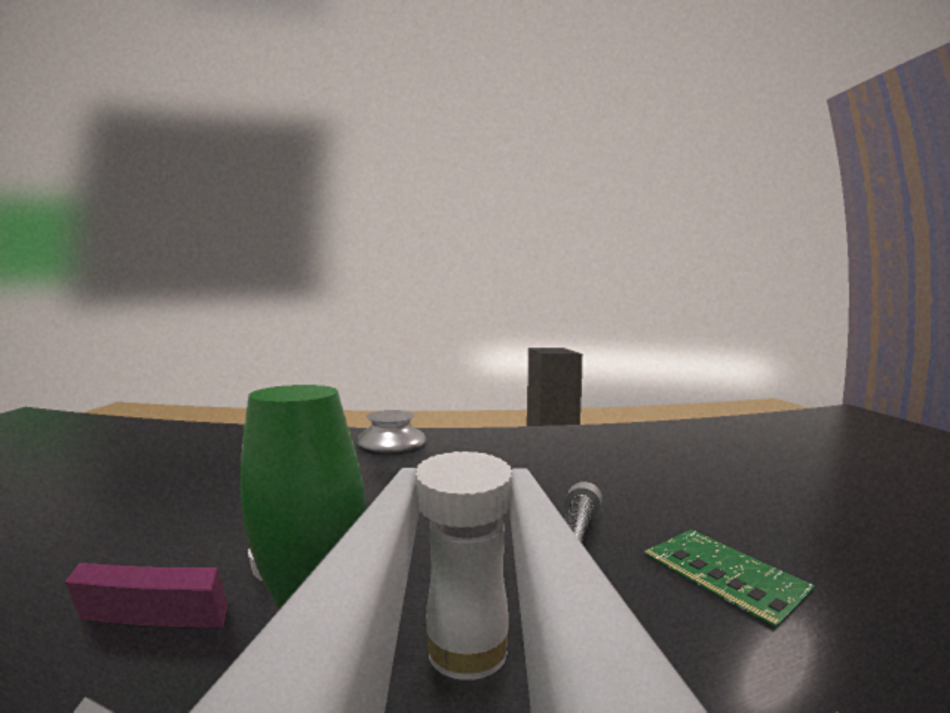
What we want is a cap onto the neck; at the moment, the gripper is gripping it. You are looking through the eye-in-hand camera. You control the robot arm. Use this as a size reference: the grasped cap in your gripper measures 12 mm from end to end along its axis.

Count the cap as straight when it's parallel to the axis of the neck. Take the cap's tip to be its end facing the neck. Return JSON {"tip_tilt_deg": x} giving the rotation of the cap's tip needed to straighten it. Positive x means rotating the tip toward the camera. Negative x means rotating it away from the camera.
{"tip_tilt_deg": 5}
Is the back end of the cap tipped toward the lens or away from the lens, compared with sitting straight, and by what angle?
Toward the lens, 5°
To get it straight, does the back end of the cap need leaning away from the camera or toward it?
Away from the camera
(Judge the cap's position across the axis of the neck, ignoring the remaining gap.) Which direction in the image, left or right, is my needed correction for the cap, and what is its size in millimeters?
Right, 1.0 mm
